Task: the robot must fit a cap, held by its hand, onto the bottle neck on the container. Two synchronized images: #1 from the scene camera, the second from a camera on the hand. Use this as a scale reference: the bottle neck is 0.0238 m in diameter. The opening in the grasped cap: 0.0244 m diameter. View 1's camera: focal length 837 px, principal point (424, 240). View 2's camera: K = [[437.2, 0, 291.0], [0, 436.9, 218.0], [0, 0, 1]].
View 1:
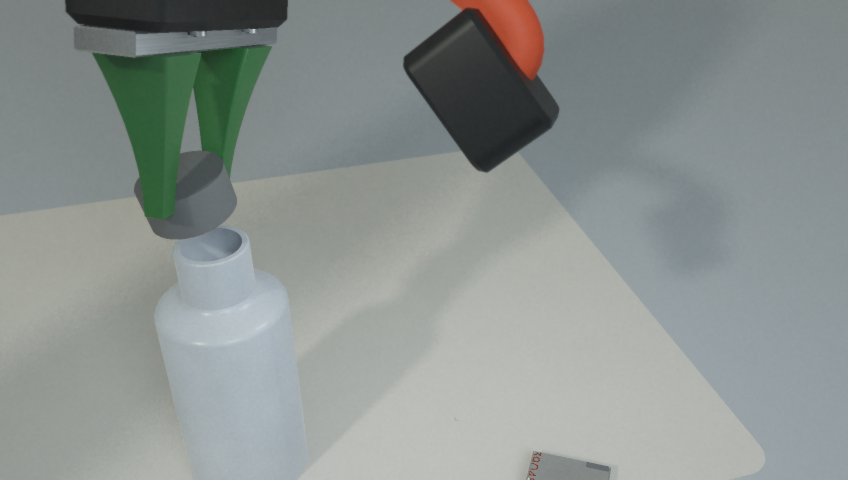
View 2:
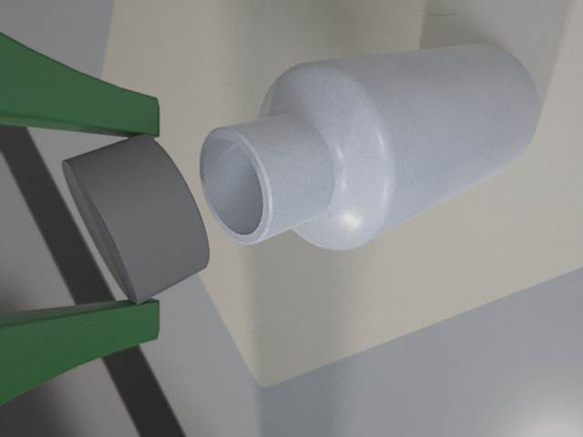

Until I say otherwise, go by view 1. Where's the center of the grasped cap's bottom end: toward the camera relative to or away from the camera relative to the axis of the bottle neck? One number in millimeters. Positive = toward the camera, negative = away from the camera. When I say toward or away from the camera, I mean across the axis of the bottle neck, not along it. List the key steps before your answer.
View 1: leading end at (194, 212), bottle neck at (210, 244)
View 2: leading end at (171, 203), bottle neck at (231, 188)
Let g be the gap along the axis, d the offset away from view 1's camera, and s the offset to the right in view 1
s ≈ -3.1 mm
In view 1 it looks 10.6 mm out along the axis: 0.85 g + 0.53 d = 10.6
In view 2 it looks -0.5 mm across the axis (down is positive): -0.91 d - 0.41 s = -0.5
Solving: g = 11.3 mm, d = 1.9 mm
=> -1.9
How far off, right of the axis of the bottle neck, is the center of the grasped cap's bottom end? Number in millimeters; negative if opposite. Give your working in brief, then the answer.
Leading end at (194, 212), bottle neck at (210, 244)
Gap along the axis ≈ 11.2 mm
Pushed straight on, it lands at (200, 242)
Its miss has a component of 10.1 px left
Scale that way ≈ 3.27 px/mm
Offset = 10.1 / 3.27 = 3.1 mm
=> -3.1
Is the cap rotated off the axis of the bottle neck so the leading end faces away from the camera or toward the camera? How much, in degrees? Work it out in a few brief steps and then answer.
If it were straight, the cap would be seen about 61° from end-on
It's seen about 59° from end-on
Its back end leans 61 - 59 = 2° toward the camera, so its leading end points away from the camera
=> 2° away
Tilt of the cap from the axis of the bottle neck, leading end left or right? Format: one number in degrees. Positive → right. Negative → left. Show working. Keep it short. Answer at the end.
Leading end at (194, 212)
10 mm back along its center line: (183, 186)
If it were straight, that would be at (189, 183)
The difference has a component of 6.2 px left
At about 3.42 px/mm, that's 6.2 / 3.42 = 1.8 mm
Its back end leans asin(1.8 / 10) = 10° that way, so its leading end points right
=> 10
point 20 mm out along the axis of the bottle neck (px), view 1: (200, 188)
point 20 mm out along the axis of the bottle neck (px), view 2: (134, 218)
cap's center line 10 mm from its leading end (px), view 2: (119, 226)
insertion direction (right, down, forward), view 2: [0.73, -0.30, 0.62]
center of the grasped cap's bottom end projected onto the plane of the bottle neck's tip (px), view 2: (221, 188)
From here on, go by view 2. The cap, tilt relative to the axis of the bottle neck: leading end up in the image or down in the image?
up
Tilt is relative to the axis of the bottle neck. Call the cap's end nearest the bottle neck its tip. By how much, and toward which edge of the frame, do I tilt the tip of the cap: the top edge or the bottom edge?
6° toward the bottom edge
